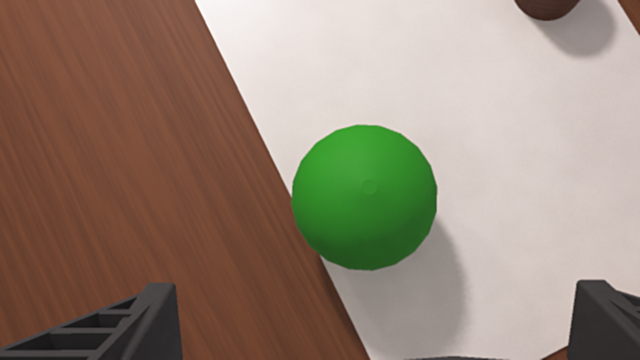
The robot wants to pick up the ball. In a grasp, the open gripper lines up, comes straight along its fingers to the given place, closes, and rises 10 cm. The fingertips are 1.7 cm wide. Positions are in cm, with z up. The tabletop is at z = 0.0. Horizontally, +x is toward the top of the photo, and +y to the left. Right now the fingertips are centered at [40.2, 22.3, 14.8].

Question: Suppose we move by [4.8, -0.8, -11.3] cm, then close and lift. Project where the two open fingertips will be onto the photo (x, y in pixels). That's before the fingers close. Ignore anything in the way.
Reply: [270, 186] and [465, 183]

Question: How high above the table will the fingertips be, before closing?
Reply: 3.6 cm

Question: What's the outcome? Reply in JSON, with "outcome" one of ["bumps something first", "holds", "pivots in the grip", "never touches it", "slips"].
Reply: {"outcome": "holds"}
